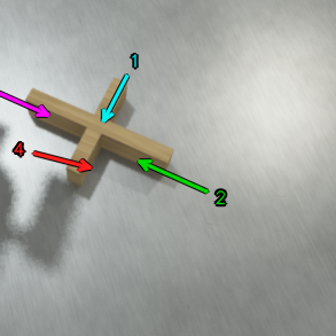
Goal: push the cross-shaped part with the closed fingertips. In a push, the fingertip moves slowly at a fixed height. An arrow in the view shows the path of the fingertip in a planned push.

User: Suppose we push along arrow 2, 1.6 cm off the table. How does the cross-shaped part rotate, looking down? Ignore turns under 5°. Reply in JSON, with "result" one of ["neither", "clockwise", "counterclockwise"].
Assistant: {"result": "neither"}
